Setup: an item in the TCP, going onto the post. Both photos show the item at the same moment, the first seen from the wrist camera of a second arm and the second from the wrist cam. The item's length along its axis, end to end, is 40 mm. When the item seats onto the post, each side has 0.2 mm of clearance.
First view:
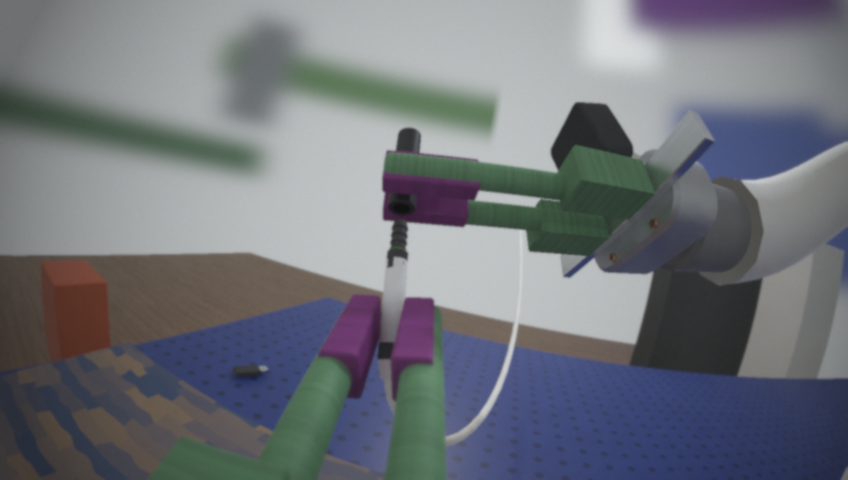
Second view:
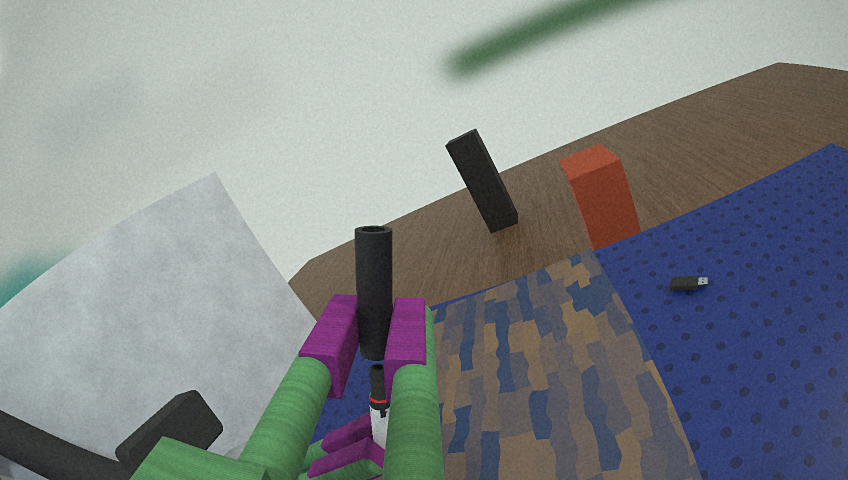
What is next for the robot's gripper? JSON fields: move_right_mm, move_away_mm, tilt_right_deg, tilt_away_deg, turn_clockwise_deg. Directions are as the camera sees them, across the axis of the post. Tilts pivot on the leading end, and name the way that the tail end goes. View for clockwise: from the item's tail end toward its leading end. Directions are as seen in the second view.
{"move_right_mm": 0.1, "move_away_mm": 0.0, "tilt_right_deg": 0, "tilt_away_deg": 0, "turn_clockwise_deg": 0}
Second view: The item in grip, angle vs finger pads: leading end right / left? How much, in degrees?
0°
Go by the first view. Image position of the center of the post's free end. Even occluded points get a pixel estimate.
(400, 222)
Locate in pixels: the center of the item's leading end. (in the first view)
(401, 208)
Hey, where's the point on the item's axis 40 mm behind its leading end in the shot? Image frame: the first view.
(409, 136)
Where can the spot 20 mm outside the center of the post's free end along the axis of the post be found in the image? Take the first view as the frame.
(404, 181)
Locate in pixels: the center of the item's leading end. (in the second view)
(376, 352)
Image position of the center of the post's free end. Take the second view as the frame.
(378, 367)
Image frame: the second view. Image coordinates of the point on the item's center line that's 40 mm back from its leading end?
(373, 230)
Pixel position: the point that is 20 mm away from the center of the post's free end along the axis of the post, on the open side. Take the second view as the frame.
(375, 314)
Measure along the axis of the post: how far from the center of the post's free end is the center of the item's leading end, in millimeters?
6.3 mm
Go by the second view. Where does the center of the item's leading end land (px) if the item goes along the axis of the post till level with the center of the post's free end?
(377, 367)
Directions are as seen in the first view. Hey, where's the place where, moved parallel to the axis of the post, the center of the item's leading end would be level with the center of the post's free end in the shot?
(400, 222)
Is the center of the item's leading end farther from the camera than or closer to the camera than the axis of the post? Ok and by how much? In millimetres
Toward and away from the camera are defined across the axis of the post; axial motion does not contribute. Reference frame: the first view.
closer, 0.1 mm
